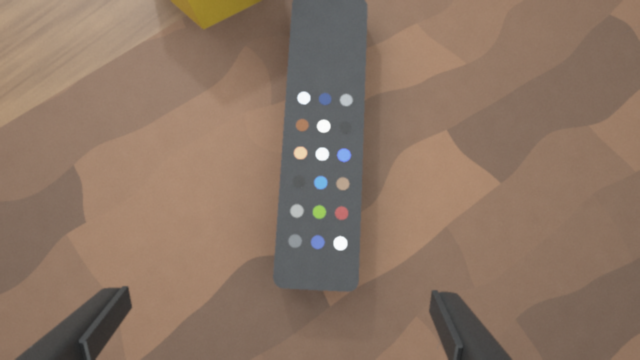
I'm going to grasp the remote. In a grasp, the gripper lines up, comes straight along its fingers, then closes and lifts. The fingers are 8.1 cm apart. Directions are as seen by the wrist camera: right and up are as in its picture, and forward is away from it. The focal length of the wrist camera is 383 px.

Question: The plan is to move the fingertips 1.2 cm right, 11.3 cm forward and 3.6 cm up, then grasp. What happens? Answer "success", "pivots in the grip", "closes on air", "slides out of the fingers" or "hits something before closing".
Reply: success
